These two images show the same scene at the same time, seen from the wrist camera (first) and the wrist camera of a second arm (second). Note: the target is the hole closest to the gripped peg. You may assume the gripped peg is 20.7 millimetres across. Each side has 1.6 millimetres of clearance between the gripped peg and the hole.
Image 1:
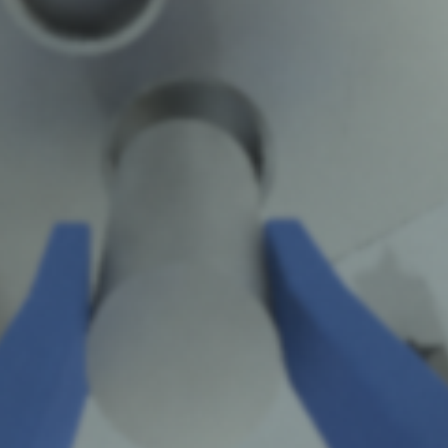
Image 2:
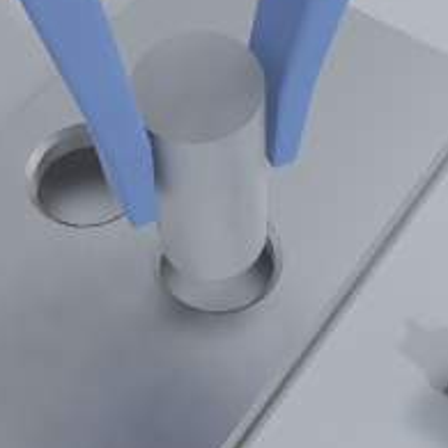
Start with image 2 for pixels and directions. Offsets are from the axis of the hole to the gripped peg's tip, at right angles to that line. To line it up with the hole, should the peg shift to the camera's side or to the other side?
the other side

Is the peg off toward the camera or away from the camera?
toward the camera

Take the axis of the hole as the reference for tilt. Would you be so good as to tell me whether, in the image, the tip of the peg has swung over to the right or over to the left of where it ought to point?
It has swung 3° over to the right.

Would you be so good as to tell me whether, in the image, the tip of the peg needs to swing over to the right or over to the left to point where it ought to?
It needs to swing 3° over to the left.

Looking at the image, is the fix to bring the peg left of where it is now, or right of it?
The fix is to bring it right.

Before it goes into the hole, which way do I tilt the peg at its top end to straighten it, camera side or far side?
Far side

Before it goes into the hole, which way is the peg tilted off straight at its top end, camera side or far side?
Camera side
